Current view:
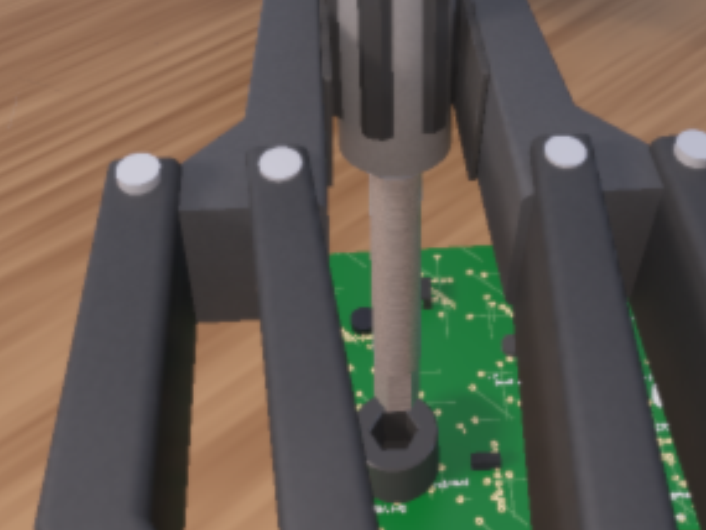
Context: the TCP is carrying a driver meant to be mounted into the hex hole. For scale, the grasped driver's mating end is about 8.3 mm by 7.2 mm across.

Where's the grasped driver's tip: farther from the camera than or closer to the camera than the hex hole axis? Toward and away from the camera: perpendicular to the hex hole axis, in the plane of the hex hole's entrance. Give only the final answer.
Closer
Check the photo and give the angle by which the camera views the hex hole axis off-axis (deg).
33
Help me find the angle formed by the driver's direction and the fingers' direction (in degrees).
98
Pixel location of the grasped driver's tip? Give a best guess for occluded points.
(397, 395)
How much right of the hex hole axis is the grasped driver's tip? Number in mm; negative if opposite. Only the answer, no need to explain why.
1.2
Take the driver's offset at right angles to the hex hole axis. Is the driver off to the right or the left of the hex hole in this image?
The right
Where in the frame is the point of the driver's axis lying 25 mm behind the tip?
(396, 296)
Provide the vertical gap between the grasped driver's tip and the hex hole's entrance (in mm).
14.4
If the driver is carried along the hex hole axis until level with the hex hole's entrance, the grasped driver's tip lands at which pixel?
(401, 442)
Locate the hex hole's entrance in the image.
(394, 428)
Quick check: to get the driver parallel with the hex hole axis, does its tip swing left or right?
Right
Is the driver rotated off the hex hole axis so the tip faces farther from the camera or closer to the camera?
Closer
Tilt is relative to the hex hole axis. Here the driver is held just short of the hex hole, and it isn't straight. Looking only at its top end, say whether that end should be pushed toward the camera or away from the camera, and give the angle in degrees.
Toward the camera, 3°
